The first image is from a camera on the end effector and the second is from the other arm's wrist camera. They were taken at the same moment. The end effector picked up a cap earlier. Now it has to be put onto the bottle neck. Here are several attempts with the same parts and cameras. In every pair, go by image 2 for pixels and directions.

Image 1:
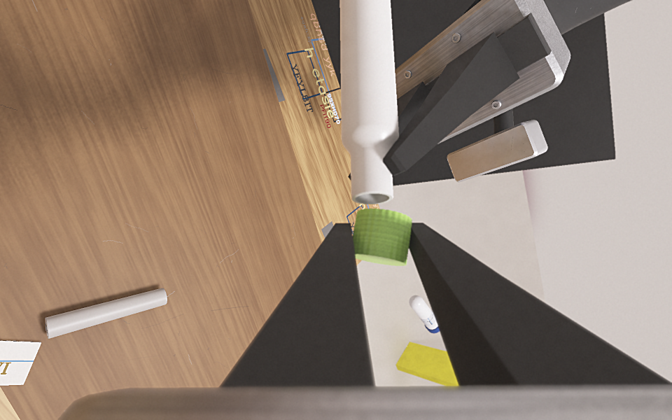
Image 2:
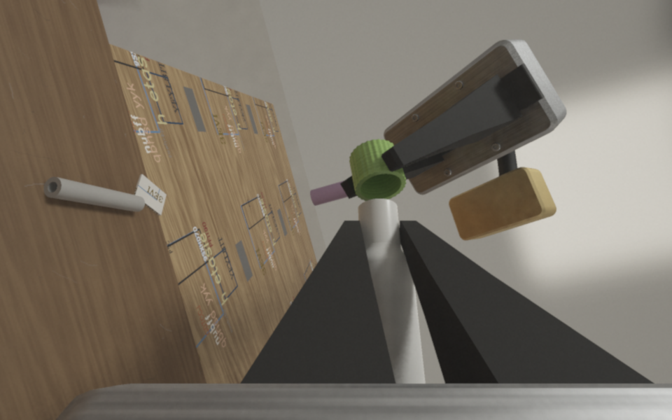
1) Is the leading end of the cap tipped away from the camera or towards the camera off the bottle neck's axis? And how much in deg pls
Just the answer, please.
Towards, 7°

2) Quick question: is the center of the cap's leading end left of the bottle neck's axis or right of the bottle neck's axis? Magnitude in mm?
Right, 2 mm

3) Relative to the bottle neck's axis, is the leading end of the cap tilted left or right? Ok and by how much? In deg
Right, 8°
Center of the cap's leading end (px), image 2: (380,187)
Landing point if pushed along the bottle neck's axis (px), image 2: (381,202)
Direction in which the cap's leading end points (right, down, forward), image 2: [0.12, 0.83, -0.54]

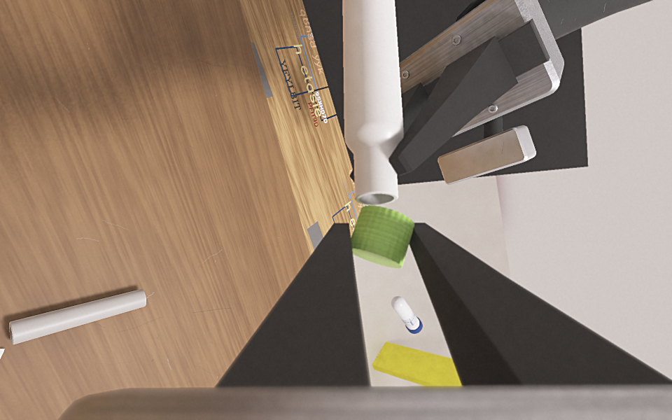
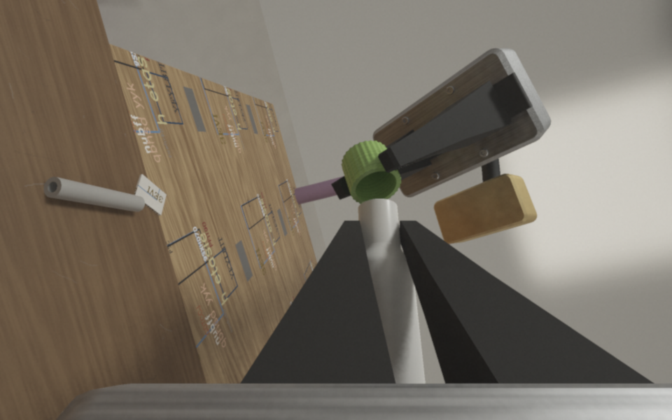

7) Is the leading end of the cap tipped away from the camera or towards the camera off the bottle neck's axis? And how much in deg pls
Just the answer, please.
Towards, 14°

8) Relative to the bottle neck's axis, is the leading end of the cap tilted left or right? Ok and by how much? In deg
Right, 14°
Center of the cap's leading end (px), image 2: (376,187)
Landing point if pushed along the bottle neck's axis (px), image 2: (376,199)
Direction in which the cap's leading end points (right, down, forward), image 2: [0.21, 0.74, -0.64]

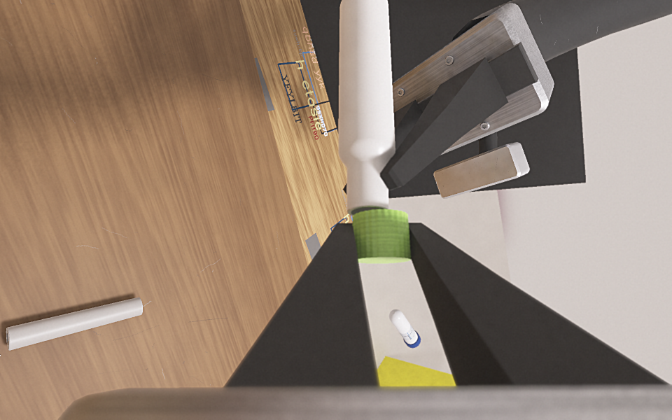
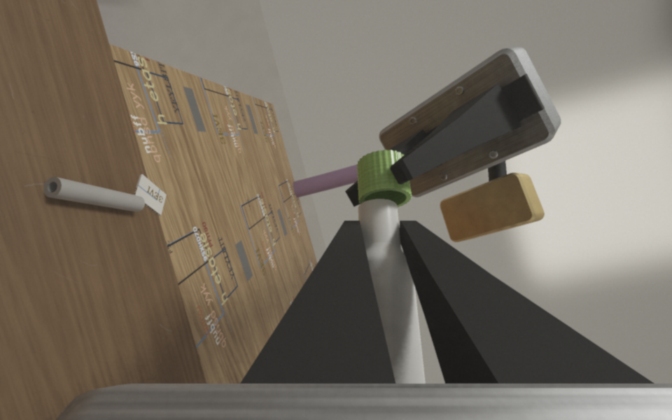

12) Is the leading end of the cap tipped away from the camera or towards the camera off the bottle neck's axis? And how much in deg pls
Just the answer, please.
Away, 2°

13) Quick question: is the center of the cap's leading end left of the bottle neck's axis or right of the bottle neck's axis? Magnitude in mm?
Right, 3 mm

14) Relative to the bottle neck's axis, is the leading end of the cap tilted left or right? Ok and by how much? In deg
Right, 1°
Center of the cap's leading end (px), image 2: (385,199)
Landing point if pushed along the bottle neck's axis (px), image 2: (385,203)
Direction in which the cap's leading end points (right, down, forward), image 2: [0.02, 0.92, -0.38]

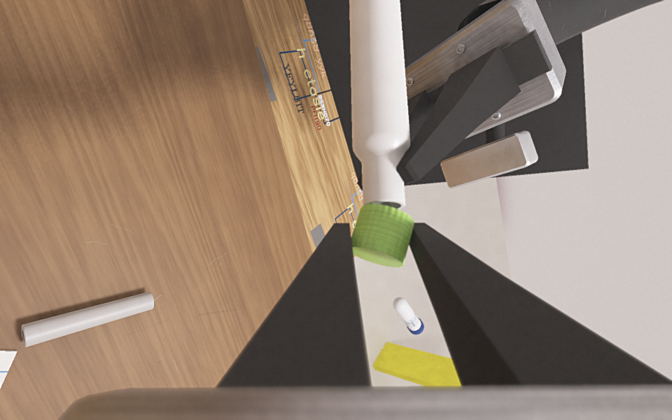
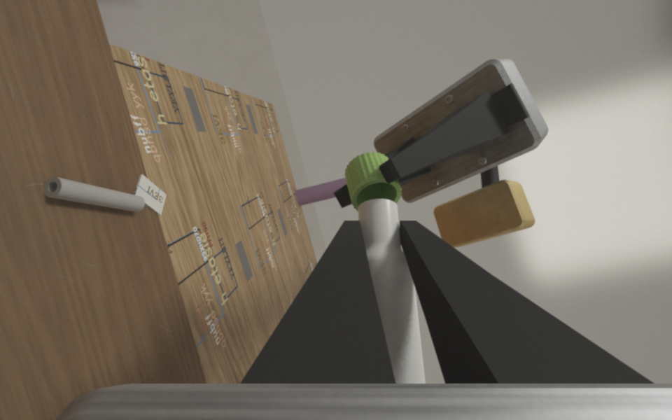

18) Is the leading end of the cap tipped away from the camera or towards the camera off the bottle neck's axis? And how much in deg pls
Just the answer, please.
Towards, 15°

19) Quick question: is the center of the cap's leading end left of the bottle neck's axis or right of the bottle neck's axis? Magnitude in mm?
0 mm

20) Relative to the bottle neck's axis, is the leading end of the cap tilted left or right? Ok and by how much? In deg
Right, 11°
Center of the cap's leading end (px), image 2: (376,197)
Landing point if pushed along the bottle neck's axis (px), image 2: (377,205)
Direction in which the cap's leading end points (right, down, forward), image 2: [0.15, 0.74, -0.66]

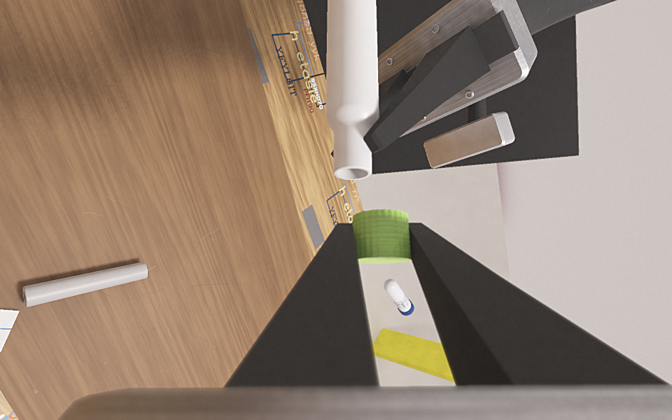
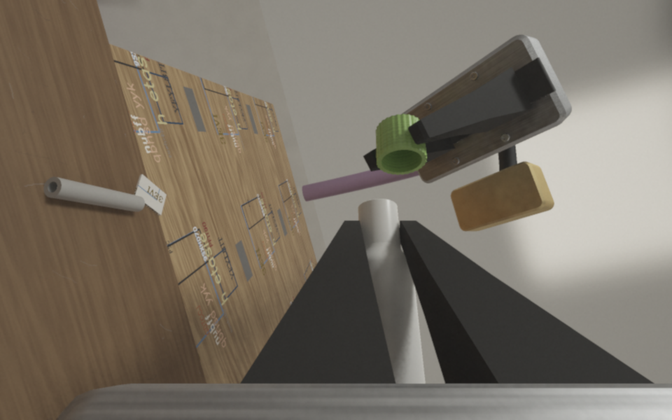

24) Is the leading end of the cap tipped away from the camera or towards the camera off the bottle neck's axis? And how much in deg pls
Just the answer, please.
Towards, 1°

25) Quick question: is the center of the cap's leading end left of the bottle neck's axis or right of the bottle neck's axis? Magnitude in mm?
Right, 12 mm

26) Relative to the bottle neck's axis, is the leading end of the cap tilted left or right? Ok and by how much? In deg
Left, 2°
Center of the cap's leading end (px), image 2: (401,161)
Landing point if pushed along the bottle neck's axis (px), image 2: (405,202)
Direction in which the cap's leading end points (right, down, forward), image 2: [-0.03, 0.90, -0.43]

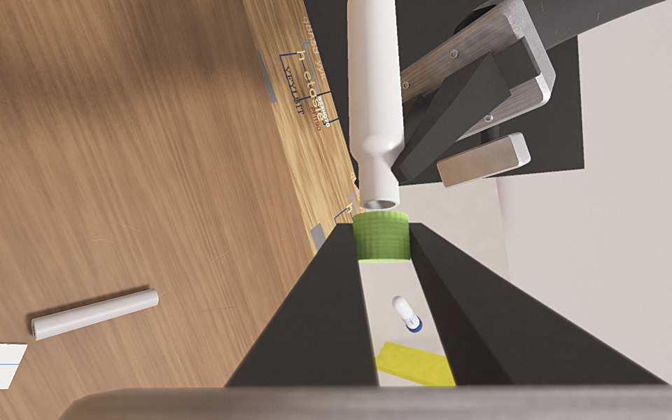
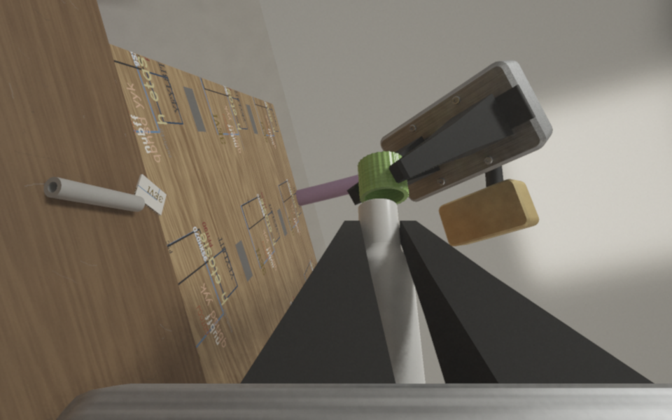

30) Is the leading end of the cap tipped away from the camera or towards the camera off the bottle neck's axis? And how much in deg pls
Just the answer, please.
Away, 2°

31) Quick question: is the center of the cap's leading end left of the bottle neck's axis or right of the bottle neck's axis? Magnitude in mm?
Right, 3 mm

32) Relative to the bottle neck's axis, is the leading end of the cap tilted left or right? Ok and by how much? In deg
Right, 1°
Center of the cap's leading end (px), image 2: (384,197)
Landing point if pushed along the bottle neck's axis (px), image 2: (385,211)
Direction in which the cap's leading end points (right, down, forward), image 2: [0.04, 0.92, -0.40]
